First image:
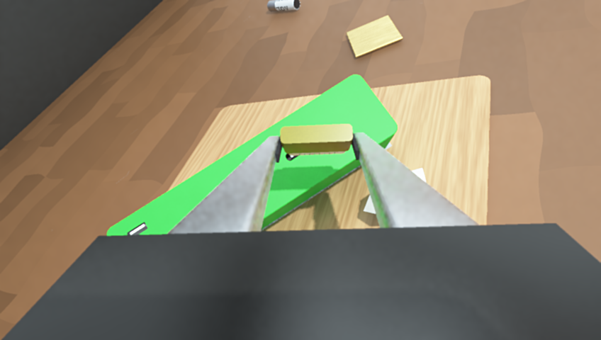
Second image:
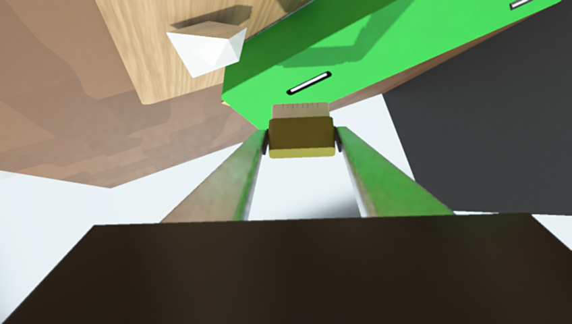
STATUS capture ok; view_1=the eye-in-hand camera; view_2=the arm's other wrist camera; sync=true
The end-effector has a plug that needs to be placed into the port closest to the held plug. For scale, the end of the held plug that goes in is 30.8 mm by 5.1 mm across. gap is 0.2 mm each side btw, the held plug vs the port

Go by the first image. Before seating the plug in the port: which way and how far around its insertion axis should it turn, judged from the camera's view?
counterclockwise 31°
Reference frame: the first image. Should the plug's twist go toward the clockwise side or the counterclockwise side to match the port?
counterclockwise
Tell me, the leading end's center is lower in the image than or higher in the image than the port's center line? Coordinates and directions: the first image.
Lower
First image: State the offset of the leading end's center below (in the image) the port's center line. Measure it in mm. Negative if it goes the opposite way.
10.1
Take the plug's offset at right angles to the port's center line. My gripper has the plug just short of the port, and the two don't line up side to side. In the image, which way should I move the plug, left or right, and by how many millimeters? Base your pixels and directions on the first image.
Left, 5.7 mm
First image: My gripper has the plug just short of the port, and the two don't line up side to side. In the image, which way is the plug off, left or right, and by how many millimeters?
Right, 5.7 mm
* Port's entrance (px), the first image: (307, 145)
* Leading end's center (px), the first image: (316, 150)
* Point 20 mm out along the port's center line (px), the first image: (306, 135)
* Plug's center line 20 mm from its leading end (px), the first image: (316, 140)
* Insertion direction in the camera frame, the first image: [0.06, 0.22, 0.97]
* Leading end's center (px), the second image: (300, 105)
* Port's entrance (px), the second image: (308, 83)
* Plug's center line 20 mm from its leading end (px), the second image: (301, 135)
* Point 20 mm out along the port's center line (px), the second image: (309, 109)
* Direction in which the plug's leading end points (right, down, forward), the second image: [0.00, -0.83, 0.55]
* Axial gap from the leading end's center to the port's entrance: 26.1 mm
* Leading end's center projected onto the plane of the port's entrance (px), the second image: (298, 71)
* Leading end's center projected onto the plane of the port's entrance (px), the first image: (317, 161)
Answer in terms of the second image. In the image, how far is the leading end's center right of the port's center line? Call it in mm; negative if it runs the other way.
-5.2
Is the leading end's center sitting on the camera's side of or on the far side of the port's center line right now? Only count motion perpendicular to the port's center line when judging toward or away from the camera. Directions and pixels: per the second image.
Camera's side
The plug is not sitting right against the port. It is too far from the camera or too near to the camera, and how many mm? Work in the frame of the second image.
Too near to the camera, by 10.3 mm.
